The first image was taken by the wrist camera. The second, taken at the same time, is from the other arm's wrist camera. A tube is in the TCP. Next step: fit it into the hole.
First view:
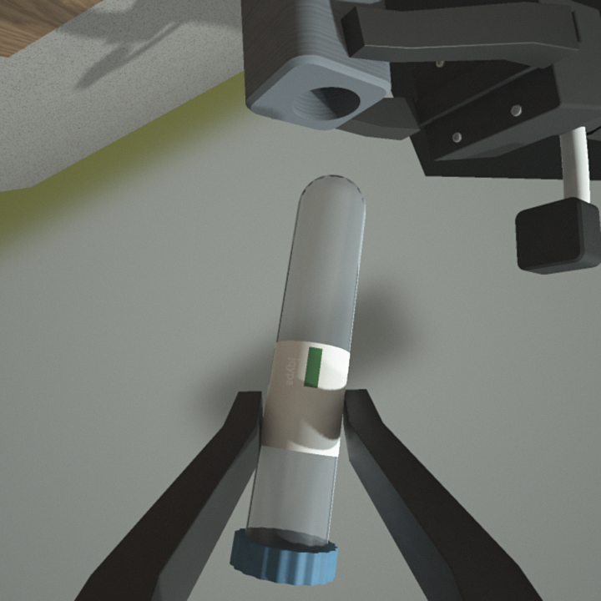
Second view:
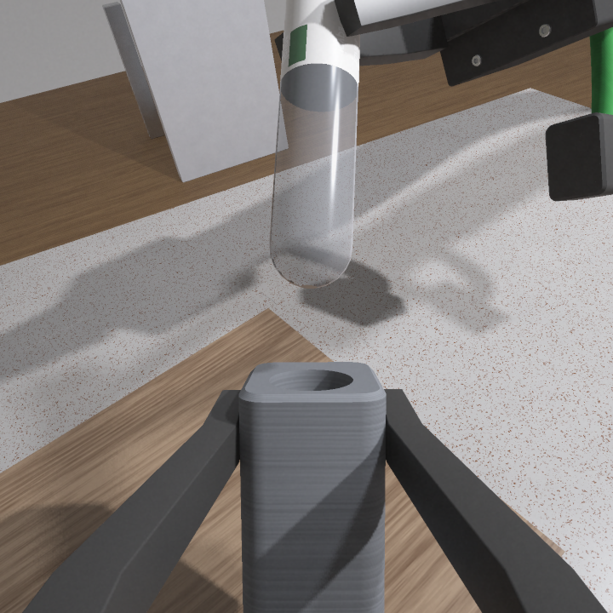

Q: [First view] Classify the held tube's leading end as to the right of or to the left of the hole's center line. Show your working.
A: Tip at (335,180), hole at (326,105)
Gap along the axis ≈ 28.8 mm
Pushed straight in, it lands at (330,107)
Its miss has a component of 4.6 px to the right
Scale that way ≈ 2.63 px/mm
Offset = 4.6 / 2.63 = 1.7 mm
So: right

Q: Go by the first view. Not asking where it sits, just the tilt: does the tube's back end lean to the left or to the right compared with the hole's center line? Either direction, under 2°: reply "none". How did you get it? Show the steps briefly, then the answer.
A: Tip at (335,180)
50 mm back along its center line: (318,306)
If it were straight, that would be at (344,312)
The difference has a component of 24.8 px to the left
At about 2.8 px/mm, that's 24.8 / 2.8 = 8.9 mm
Its back end leans asin(8.9 / 50) = 10° that way, so its tip points to the right
So: left

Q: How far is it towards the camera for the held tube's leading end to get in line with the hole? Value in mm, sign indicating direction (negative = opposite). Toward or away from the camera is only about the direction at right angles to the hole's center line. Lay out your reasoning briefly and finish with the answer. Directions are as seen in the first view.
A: The first view: tip at (335,180), hole at (326,105)
The second view: tip at (308,286), hole at (311,379)
Let g be the gap along the axis, d the offset away from the first view's camera, and s the offset to the right in the first view
s ≈ 1.8 mm
In the first view it looks 26.6 mm out along the axis: 0.89 g + 0.45 d = 26.6
In the second view it looks -0.5 mm across the axis (right is positive): -0.77 d + 0.63 s = -0.5
Solving: g = 28.8 mm, d = 2.1 mm
So: 2.1

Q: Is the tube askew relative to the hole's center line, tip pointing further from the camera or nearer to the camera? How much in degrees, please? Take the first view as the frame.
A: further, 13°
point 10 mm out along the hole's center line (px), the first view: (327,130)
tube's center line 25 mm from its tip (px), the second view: (312,207)
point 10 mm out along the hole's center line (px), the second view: (310,347)
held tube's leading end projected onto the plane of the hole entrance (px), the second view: (309,381)
